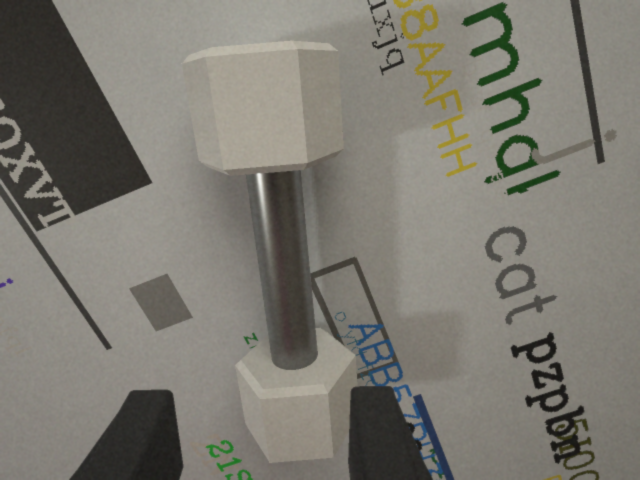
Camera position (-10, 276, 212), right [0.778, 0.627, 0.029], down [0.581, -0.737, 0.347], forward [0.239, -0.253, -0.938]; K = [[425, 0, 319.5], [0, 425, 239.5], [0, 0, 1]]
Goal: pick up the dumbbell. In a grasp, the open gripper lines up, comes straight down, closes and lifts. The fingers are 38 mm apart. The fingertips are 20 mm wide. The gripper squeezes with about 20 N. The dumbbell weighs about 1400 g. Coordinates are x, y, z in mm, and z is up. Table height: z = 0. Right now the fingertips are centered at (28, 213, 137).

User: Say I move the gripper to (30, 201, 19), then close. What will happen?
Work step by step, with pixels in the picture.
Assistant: Open fingertips: (237, 263) and (314, 262)
Their height above the table: 19 mm
Way in: clear.
The fingers overlap it by 20 mm from their tips.
Width at the pads: 25 mm
Once gripped, the pads press on it head-on.
Weight: about 1400 g
Center of mass: (284, 266), 1 mm horizontally from the middle of where it's gripped
The pads can hold that.
Answer: It's held firmly, and lifts cleanly.
